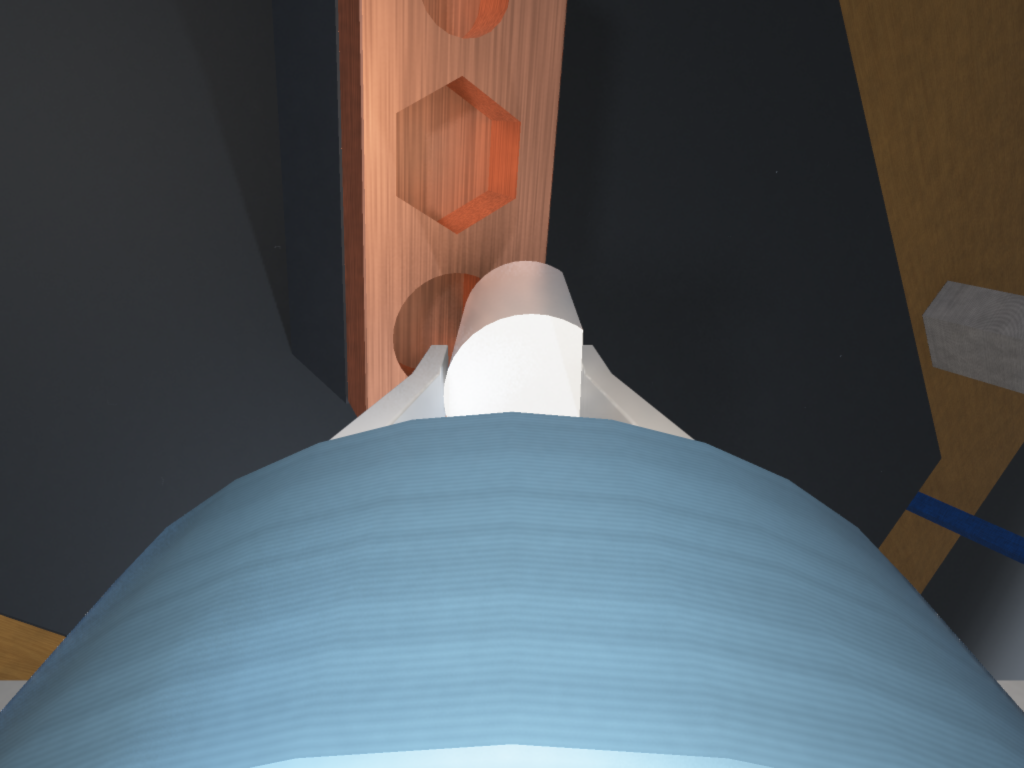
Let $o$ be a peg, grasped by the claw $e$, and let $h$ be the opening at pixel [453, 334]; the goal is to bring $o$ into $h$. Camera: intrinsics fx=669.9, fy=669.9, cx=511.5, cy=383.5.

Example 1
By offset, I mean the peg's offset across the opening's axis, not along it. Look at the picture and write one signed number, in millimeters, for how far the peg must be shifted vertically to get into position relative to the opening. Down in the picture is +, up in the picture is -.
+5.7 mm

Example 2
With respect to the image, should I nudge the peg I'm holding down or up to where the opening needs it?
down

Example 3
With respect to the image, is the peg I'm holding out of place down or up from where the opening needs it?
up

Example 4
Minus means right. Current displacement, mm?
-20.0 mm

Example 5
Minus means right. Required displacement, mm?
20.0 mm

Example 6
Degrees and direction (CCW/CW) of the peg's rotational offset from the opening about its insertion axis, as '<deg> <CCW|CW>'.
4 CCW

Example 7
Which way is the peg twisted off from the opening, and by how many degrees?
Counterclockwise, 4°

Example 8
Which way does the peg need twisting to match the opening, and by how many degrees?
Clockwise, 4°

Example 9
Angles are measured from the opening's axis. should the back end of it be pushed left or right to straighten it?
right

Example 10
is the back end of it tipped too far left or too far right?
left

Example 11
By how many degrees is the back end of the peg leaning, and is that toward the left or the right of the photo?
25°, toward the left.
